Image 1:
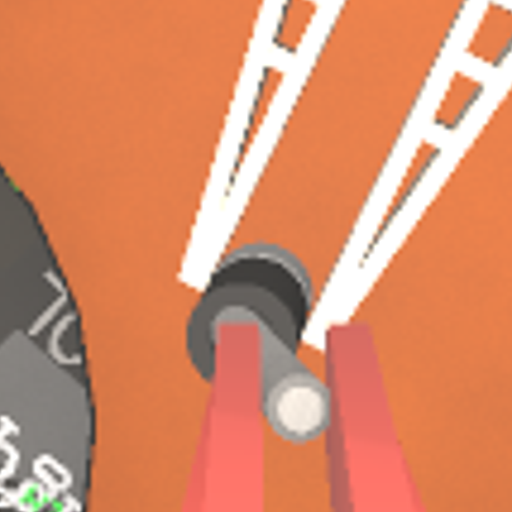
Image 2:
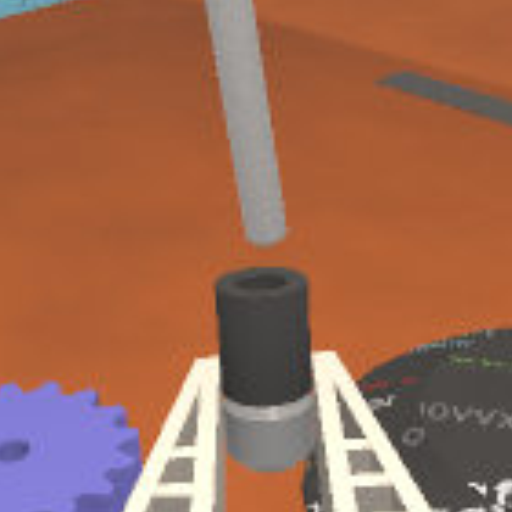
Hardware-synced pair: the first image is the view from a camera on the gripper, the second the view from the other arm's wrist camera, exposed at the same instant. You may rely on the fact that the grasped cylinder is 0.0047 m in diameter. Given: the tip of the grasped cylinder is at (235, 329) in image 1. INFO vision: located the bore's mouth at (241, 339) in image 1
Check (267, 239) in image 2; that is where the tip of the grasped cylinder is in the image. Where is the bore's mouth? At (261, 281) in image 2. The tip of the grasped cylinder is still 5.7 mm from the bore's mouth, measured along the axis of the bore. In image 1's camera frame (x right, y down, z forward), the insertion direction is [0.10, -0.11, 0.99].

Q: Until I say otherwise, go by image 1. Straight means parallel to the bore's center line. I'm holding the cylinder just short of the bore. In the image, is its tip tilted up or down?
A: Down
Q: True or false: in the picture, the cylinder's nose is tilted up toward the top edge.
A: False
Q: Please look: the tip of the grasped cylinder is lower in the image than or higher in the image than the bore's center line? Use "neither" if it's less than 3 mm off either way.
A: neither
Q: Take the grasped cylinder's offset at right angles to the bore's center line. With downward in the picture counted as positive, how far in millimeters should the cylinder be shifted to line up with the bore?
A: +2.3 mm
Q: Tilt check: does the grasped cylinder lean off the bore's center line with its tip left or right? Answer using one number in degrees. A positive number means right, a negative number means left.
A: -10
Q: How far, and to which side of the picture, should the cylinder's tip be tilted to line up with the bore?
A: 10° to the right
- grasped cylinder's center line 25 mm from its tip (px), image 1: (255, 354)
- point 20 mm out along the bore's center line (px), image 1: (219, 388)
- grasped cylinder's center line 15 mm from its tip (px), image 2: (247, 118)
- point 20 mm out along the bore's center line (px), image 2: (251, 112)
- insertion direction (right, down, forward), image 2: [0.05, 0.91, 0.42]
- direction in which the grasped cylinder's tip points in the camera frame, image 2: [0.15, 0.80, 0.58]
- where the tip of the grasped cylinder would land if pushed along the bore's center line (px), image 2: (269, 286)
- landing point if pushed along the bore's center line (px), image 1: (241, 316)
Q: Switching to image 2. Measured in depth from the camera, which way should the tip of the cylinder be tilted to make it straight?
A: Toward the camera
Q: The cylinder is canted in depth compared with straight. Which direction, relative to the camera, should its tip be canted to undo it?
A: Toward the camera
